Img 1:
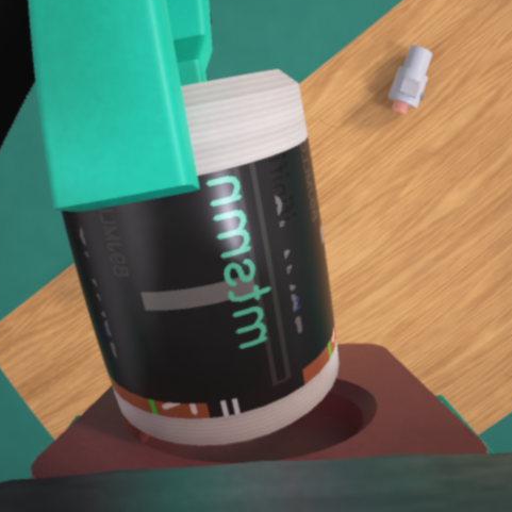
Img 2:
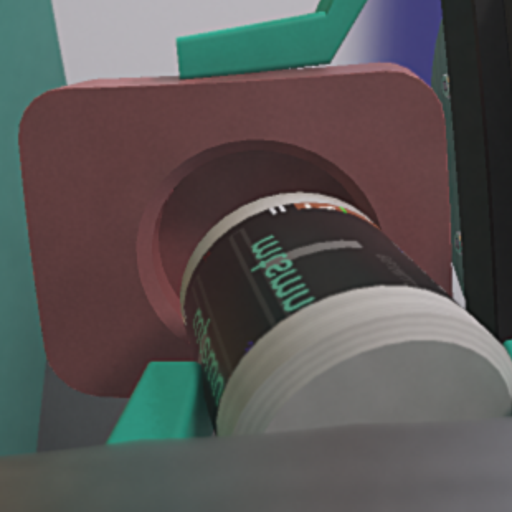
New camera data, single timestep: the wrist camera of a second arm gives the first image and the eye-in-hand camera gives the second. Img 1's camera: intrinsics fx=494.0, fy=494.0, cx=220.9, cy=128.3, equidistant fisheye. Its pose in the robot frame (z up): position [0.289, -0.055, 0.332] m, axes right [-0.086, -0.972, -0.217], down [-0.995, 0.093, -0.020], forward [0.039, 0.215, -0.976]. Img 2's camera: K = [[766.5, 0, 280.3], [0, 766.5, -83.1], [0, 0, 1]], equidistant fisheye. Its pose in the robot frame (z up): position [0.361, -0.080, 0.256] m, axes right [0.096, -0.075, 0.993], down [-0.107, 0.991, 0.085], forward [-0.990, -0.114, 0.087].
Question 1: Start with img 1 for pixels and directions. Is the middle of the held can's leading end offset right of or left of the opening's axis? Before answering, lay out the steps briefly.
Leading end at [228, 382], opening at [249, 407]
Gap along the axis ≈ 5.6 mm
Pushed straight in, it lands at [230, 418]
Its miss has a component of 19.5 px left
Scale that way ≈ 6.88 px/mm
Offset = 19.5 / 6.88 = 2.8 mm
Answer: left

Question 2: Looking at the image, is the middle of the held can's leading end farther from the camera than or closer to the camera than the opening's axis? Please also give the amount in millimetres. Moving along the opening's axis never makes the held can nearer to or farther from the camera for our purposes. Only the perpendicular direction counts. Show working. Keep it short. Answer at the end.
Img 1: leading end at [228, 382], opening at [249, 407]
Img 2: leading end at [286, 287], opening at [259, 260]
Let g be the gap along the axis, d the offset away from img 1's camera, and s the offset to the right in img 1
s ≈ -2.8 mm
In img 1 it looks 3.8 mm out along the axis: 0.93 g + 0.36 d + 0.01 s = 3.8
In img 2 it looks 4.9 mm across the axis (right is positive): -0.91 d - 0.4 s = 4.9
Solving: g = 5.7 mm, d = -4.2 mm
Answer: closer, 4.2 mm

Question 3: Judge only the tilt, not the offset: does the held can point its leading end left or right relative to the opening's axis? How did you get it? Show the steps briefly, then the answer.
Leading end at [228, 382]
20 mm back along its center line: [200, 254]
If it were straight, that would be at [221, 244]
The difference has a component of 19.7 px left
At about 7.57 px/mm, that's 19.7 / 7.57 = 2.6 mm
Its back end leans asin(2.6 / 20) = 7° that way, so its leading end points right
Answer: right

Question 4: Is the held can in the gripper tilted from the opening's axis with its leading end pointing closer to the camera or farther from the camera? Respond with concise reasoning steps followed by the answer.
If it were straight, the held can would be seen about 72° from end-on
It's seen about 56° from end-on
Its back end leans 72 - 56 = 16° closer to the camera, so its leading end points farther from the camera
Answer: farther
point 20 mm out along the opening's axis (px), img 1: [243, 280]
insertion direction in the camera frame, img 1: [0.05, 0.98, -0.20]
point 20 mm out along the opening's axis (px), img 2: [243, 309]
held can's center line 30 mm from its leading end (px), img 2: [353, 397]
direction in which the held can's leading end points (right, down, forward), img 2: [-0.24, 0.03, 0.97]
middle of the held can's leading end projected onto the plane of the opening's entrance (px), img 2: [288, 274]

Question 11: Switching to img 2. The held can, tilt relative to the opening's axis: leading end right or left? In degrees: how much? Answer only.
left, 18°

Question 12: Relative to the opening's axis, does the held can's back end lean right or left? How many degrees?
right, 18°

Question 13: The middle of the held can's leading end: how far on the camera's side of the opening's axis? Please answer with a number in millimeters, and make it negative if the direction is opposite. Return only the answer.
-1.2

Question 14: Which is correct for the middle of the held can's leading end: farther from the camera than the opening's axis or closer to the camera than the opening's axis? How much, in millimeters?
farther, 1.2 mm
